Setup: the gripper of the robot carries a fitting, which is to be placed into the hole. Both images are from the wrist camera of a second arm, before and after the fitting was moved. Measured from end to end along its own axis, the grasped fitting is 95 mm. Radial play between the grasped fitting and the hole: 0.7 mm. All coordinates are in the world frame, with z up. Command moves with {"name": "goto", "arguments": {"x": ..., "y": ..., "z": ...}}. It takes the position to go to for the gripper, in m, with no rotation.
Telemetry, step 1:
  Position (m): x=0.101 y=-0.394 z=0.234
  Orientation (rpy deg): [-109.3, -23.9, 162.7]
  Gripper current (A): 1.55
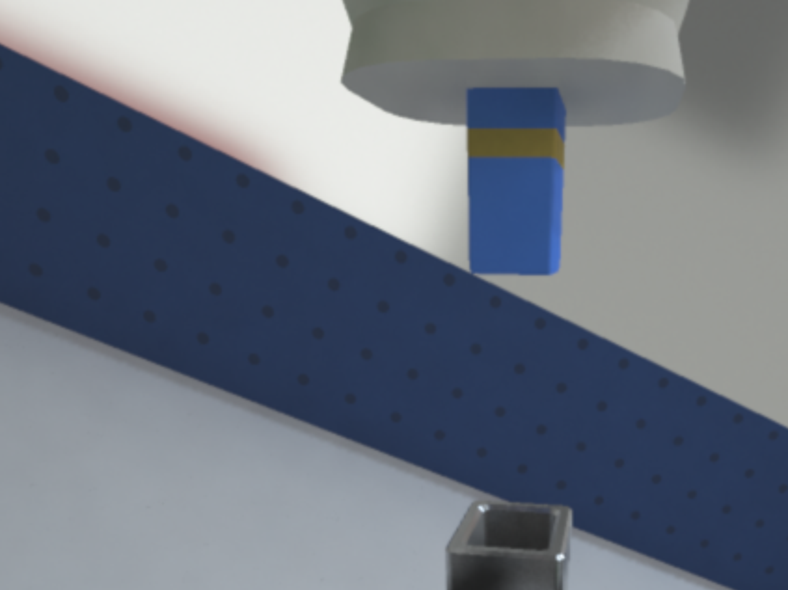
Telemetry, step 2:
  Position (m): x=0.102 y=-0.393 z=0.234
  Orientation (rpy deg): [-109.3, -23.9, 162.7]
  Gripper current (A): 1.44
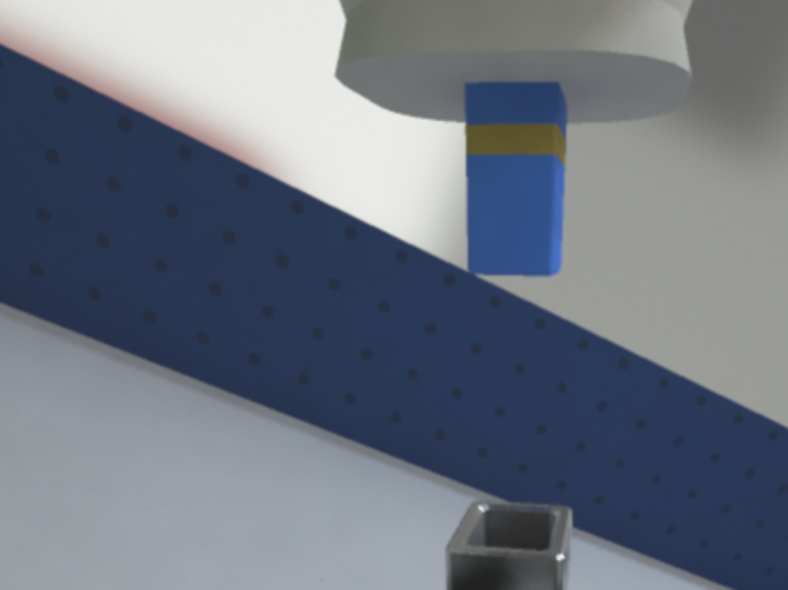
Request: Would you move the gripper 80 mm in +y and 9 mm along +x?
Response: {"name": "goto", "arguments": {"x": 0.111, "y": -0.313, "z": 0.234}}

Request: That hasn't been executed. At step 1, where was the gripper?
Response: x=0.101 y=-0.394 z=0.234

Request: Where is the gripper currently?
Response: x=0.102 y=-0.393 z=0.234
